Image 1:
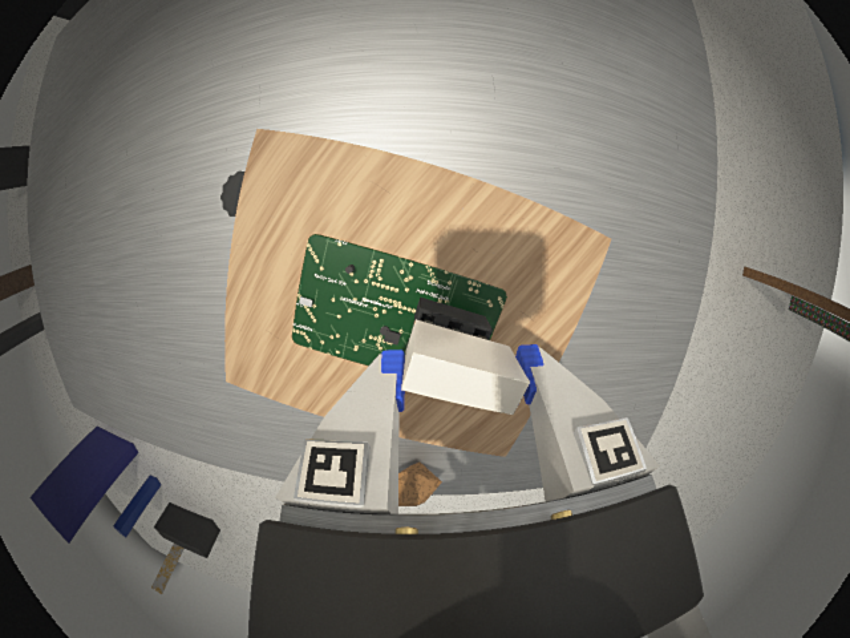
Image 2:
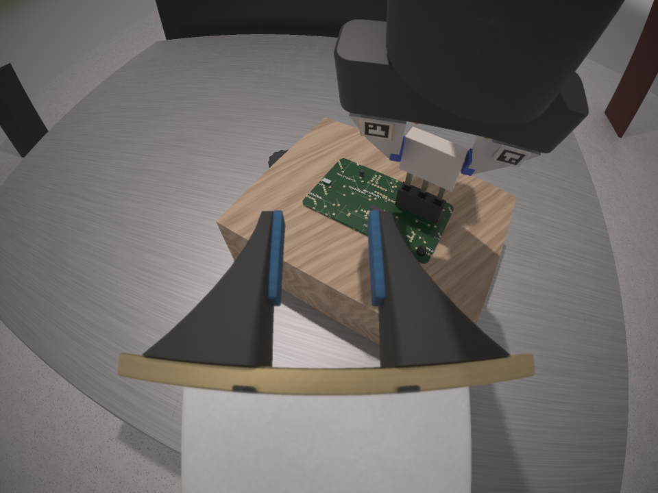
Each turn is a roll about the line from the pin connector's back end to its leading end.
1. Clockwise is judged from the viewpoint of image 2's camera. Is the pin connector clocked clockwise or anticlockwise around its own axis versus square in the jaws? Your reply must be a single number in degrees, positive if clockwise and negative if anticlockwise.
19
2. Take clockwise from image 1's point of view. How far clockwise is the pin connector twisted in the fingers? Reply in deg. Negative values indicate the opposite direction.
19
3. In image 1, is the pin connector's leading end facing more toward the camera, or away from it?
Away
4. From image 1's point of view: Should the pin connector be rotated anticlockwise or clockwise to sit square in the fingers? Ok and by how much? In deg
19° anticlockwise
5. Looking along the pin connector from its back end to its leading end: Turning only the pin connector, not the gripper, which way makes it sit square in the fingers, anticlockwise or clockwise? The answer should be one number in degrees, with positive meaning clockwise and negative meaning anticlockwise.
-19
